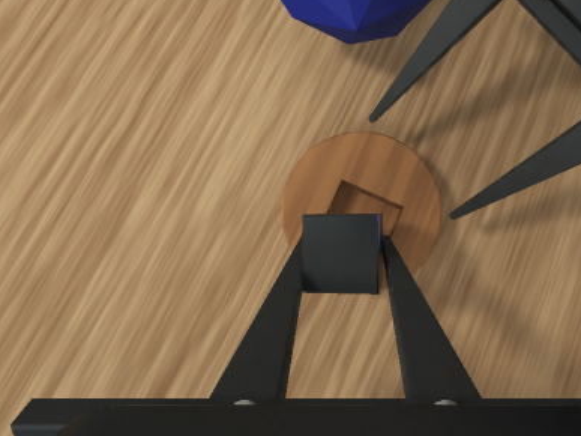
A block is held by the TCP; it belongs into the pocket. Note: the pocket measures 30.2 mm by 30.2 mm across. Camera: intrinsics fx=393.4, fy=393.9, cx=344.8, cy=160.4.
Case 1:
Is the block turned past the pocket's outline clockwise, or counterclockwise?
counterclockwise

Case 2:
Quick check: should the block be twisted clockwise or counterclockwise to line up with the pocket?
clockwise

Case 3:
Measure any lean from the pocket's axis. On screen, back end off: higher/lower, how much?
Lower, 5°

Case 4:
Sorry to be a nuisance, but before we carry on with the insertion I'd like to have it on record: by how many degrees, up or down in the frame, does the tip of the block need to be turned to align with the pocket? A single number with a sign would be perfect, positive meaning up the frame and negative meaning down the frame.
-5°

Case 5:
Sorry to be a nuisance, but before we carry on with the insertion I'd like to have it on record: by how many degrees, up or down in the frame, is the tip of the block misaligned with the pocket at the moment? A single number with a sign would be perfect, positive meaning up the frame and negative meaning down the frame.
+5°

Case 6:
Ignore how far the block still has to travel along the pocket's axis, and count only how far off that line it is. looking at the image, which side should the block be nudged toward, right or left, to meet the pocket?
right

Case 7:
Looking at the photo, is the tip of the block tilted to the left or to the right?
To the right.

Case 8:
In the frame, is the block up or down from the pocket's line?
It's down from the line in the frame.
